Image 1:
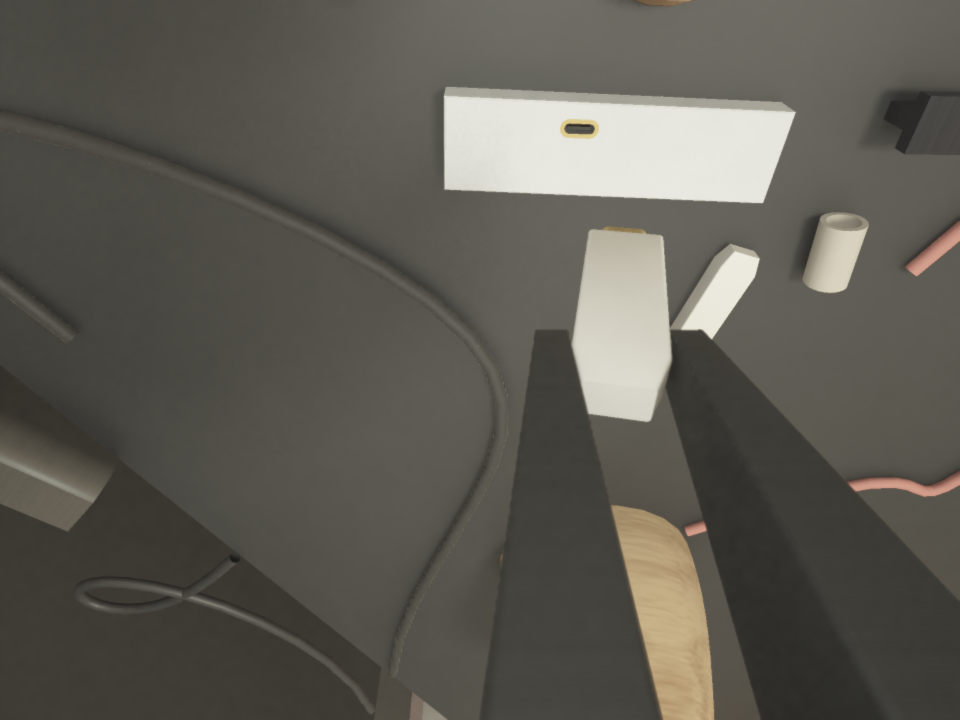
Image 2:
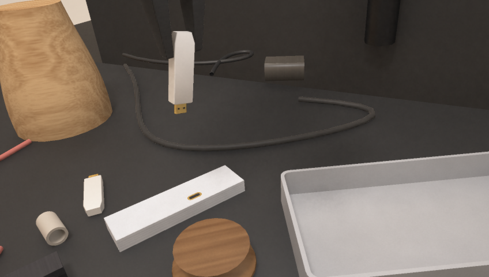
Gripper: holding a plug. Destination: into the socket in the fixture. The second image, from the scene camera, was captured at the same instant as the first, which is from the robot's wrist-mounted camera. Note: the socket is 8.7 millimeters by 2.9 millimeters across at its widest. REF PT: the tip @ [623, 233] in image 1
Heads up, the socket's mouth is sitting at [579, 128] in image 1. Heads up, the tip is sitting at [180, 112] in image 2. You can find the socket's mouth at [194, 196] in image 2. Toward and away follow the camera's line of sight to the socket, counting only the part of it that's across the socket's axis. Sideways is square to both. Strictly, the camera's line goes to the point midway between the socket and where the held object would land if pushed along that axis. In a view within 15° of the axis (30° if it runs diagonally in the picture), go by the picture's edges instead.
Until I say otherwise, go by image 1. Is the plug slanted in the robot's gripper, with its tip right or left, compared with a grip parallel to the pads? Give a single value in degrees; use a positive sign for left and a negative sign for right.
-11.4
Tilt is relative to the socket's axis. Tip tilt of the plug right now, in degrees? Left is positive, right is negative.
-10.2°
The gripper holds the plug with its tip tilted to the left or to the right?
The tip is tilted to the right.
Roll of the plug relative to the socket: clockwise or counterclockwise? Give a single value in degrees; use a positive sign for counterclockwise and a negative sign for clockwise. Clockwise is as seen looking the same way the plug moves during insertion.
2.8
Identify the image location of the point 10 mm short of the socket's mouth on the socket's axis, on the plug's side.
[584, 140]
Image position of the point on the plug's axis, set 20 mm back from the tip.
[621, 286]
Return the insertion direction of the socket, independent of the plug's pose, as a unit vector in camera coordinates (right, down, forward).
[0.01, -0.62, 0.78]
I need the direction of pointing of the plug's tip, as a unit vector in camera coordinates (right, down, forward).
[0.21, -0.61, 0.76]
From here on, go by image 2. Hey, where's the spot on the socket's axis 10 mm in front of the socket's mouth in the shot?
[192, 184]
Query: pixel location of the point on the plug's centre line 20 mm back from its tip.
[181, 81]
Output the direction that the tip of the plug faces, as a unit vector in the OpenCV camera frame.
[-0.09, 0.92, 0.38]
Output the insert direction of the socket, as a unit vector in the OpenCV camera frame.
[0.07, 0.87, 0.49]
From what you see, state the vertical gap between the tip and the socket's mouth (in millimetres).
66
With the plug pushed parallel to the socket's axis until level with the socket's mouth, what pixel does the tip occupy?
[194, 196]
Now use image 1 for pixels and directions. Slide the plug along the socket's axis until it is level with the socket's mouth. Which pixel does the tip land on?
[580, 126]
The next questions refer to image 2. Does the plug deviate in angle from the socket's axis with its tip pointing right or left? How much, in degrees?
10.3 deg left
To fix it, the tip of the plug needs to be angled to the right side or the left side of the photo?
It needs to be angled to the right side.
